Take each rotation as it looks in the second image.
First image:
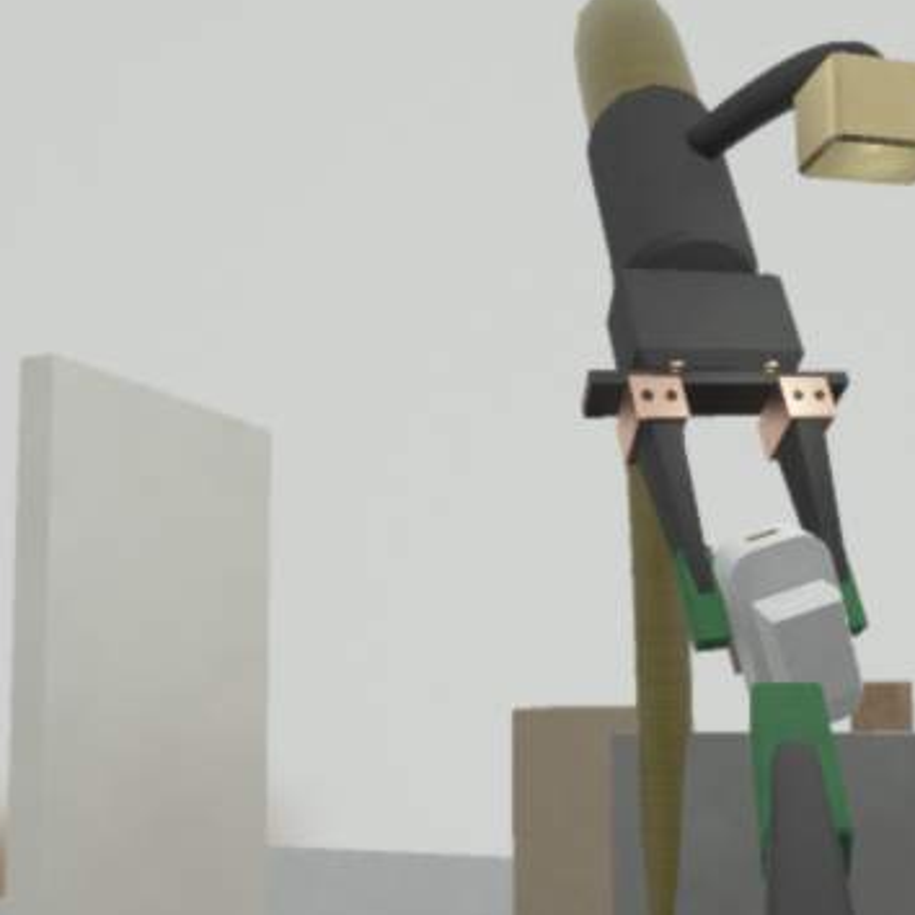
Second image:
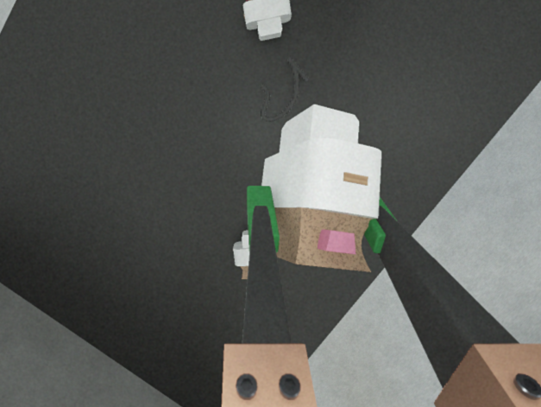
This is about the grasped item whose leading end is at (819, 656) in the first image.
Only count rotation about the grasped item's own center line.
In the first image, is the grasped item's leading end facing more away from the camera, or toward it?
Toward

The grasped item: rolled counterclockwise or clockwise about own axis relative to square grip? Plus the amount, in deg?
Clockwise, 16°
